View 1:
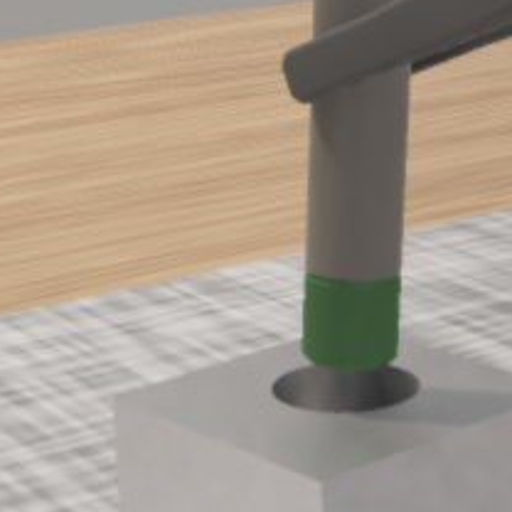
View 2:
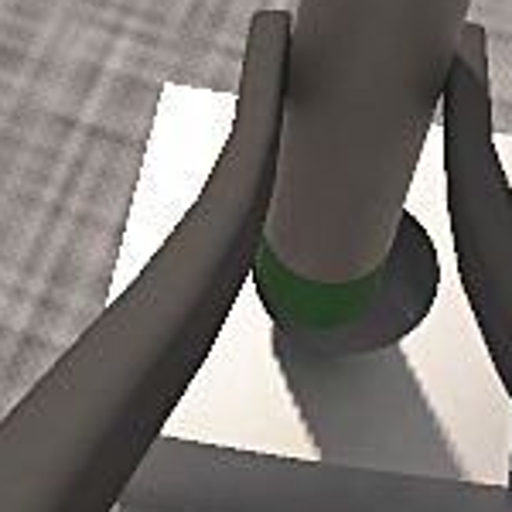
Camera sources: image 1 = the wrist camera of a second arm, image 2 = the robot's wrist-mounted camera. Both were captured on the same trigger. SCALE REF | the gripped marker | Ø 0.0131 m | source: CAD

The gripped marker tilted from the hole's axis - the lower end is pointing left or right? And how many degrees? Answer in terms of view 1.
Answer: Left, 4 deg

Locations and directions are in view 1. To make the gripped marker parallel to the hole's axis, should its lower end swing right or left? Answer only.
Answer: Right

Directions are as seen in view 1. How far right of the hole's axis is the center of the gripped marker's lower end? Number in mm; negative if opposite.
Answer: 0.6

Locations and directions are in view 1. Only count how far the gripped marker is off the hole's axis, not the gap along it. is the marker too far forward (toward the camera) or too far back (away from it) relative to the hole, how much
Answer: too far forward, 4.7 mm

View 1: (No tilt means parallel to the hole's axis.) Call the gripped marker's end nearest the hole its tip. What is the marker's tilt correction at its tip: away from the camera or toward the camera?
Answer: The tip needs 4° away from the camera.

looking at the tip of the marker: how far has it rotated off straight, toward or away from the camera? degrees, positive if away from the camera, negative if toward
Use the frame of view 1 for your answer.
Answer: -4°
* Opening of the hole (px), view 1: (345, 386)
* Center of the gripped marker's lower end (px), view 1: (349, 359)
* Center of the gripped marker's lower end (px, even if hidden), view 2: (316, 275)
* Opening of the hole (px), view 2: (346, 269)
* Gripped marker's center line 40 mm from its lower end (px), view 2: (364, 79)
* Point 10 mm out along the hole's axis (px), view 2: (347, 229)
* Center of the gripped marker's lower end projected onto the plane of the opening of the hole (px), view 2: (316, 296)
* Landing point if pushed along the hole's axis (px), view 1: (350, 397)

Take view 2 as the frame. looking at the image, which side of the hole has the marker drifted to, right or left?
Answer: left

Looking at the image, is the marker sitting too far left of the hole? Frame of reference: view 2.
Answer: Yes
